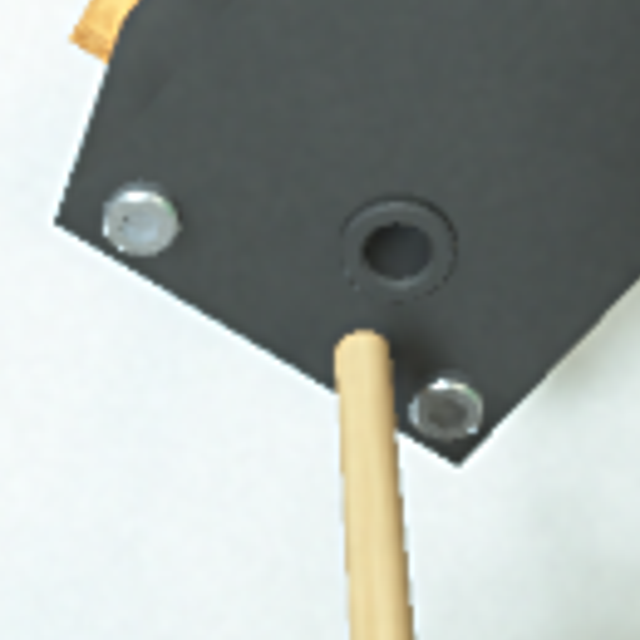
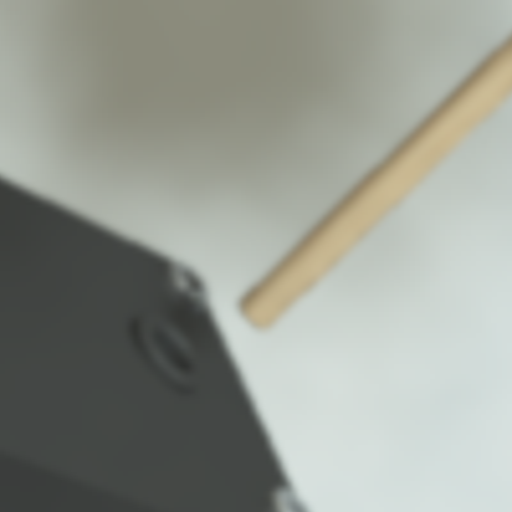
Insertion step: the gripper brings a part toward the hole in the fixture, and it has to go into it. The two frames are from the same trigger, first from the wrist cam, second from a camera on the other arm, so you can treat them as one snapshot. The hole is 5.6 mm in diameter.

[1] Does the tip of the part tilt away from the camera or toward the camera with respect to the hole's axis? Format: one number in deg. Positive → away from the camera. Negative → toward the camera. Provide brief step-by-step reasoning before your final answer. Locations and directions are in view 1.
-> If it were straight, the part would be seen about 39° from end-on
It's seen about 44° from end-on
Its rear end leans 44 - 39 = 5° away from the camera, so its tip points toward the camera
Final answer: -5

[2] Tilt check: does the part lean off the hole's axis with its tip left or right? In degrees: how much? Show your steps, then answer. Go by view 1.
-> Tip at (361, 349)
20 mm back along its center line: (376, 559)
If it were straight, that would be at (352, 543)
The difference has a component of 24.4 px right
At about 14.44 px/mm, that's 24.4 / 14.44 = 1.7 mm
Its rear end leans asin(1.7 / 20) = 5° that way, so its tip points left
Final answer: 5° left

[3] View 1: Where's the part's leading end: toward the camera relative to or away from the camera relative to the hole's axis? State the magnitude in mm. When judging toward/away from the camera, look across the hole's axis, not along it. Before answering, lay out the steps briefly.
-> View 1: tip at (361, 349), hole at (397, 255)
View 2: tip at (250, 317), hole at (173, 347)
Let g be the gap along the axis, d the offset away from view 1's camera, and s the offset to the right in view 1
s ≈ -2.7 mm
In view 1 it looks 7.2 mm out along the axis: 0.6 g + 0.8 d + 0.01 s = 7.2
In view 2 it looks 8.3 mm out along the axis: 0.93 g + 0.37 d + 0.01 s = 8.3
Solving: g = 7.6 mm, d = 3.3 mm
Final answer: 3.3 mm away
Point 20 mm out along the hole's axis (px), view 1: (394, 426)
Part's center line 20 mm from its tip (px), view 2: (383, 188)
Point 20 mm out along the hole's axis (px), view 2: (312, 233)
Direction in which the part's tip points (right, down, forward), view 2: [-0.69, 0.69, 0.23]
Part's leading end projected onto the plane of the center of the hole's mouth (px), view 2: (199, 360)
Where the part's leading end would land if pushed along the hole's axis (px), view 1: (364, 288)

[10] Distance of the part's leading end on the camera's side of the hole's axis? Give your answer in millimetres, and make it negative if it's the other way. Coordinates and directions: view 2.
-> -3.3

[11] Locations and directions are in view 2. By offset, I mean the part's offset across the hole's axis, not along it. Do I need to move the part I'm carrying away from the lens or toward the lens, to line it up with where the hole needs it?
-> I need to move it toward the lens.
